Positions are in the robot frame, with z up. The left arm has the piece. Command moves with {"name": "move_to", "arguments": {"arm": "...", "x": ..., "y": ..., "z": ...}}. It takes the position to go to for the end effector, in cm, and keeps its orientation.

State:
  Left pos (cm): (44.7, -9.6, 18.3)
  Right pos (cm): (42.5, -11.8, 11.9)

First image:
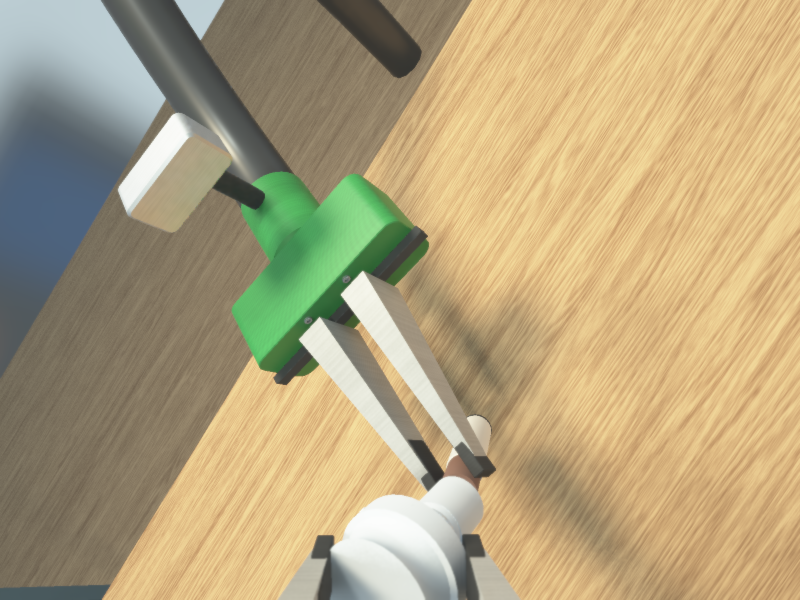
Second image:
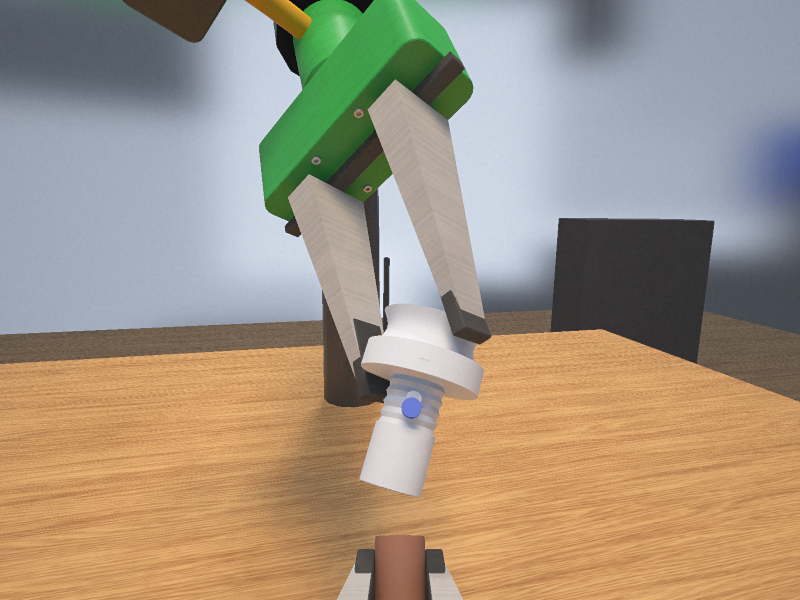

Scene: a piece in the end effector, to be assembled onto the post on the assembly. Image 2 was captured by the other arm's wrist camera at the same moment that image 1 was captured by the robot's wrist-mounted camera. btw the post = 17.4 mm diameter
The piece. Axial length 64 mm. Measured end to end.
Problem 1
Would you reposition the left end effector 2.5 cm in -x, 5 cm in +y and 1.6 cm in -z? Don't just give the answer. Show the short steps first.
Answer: Now at (44.7, -9.6, 18.3)
Move by (-2.5, 5.0, -1.6)
x: 44.7 - 2.5 = 42.2
y: -9.6 + 5.0 = -4.6
z: 18.3 - 1.6 = 16.7
Answer: {"name": "move_to", "arguments": {"arm": "left", "x": 42.2, "y": -4.6, "z": 16.7}}
